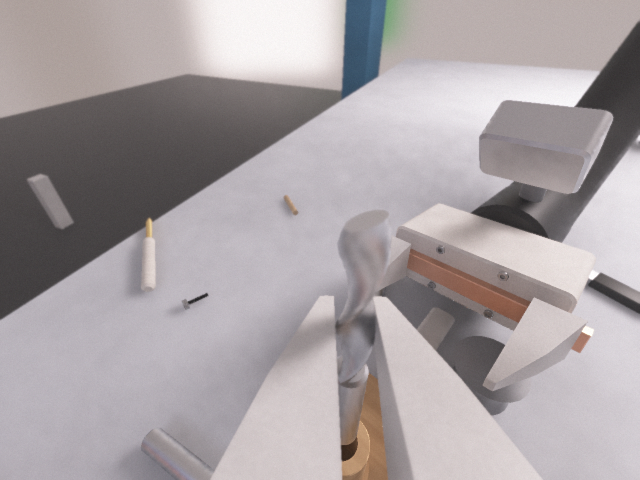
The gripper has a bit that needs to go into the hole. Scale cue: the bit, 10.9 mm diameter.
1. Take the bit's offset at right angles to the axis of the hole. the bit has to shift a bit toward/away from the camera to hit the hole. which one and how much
away, 1.1 mm
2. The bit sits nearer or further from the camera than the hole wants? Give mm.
Nearer, 1.1 mm.
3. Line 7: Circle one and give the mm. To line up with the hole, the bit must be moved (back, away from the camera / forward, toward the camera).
Back, away from the camera, 1.1 mm
